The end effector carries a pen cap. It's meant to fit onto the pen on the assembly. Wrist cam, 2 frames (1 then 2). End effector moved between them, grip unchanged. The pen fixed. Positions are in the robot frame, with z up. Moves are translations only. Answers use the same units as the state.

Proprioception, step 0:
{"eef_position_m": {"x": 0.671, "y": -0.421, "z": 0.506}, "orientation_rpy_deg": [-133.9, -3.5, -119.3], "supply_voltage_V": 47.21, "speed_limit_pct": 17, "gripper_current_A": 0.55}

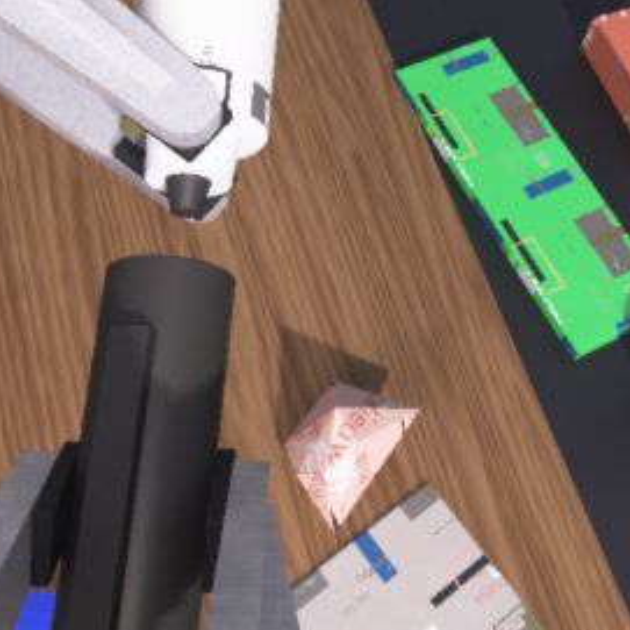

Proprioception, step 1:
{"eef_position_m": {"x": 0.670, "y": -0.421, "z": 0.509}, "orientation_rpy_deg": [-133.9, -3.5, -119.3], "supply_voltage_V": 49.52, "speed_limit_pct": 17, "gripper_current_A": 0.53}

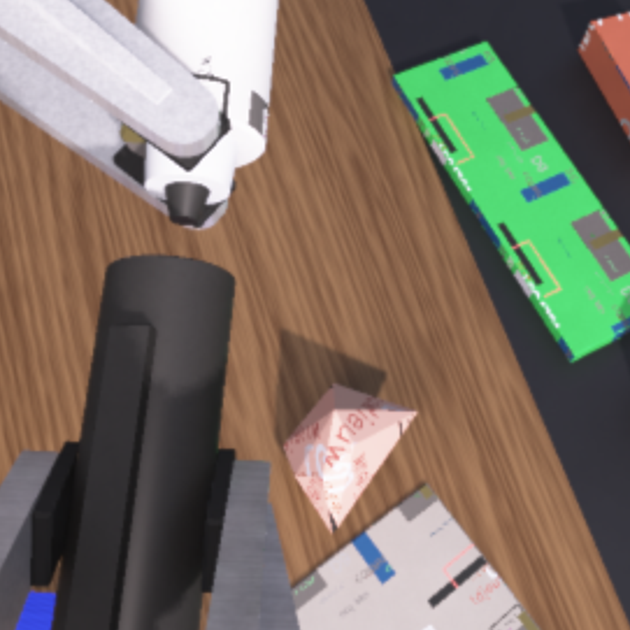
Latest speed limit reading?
17%

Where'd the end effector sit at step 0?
{"x": 0.671, "y": -0.421, "z": 0.506}
